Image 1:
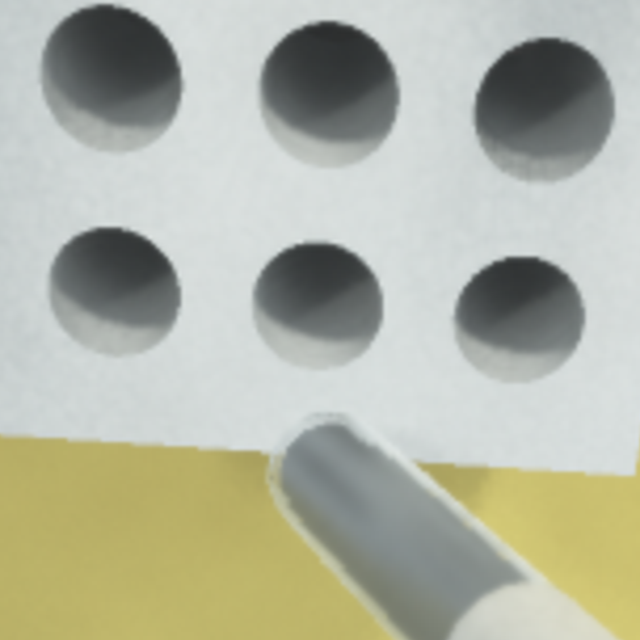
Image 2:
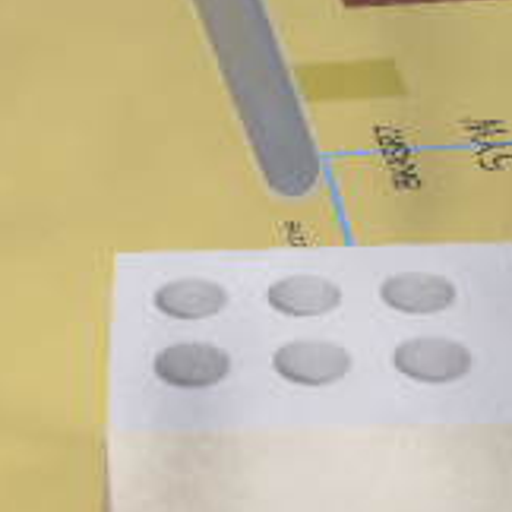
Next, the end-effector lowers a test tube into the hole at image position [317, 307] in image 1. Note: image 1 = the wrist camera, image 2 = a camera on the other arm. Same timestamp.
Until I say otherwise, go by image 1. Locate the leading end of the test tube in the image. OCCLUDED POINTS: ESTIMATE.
(312, 457)

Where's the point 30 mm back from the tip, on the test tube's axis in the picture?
(474, 617)

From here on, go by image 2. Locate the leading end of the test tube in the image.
(301, 194)

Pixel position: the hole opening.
(303, 295)

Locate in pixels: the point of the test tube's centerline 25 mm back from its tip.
(239, 32)

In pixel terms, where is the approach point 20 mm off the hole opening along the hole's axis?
(308, 153)

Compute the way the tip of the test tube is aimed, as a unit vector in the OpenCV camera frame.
[0.36, 0.63, 0.69]

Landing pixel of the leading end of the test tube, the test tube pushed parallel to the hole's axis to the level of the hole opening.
(299, 268)

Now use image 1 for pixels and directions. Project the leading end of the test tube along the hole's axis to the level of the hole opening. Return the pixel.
(315, 390)

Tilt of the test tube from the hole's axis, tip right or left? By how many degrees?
left, 18 deg

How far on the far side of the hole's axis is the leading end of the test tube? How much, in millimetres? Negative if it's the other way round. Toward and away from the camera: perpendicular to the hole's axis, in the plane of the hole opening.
6.2

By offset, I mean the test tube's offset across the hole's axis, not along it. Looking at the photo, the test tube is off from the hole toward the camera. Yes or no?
No

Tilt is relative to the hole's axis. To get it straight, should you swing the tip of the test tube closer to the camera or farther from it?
closer

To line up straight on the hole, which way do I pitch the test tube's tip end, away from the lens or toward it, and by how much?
Toward the lens, 9°

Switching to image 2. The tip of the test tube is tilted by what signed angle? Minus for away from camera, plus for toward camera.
-11°

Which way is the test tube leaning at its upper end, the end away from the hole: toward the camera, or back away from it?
Toward the camera
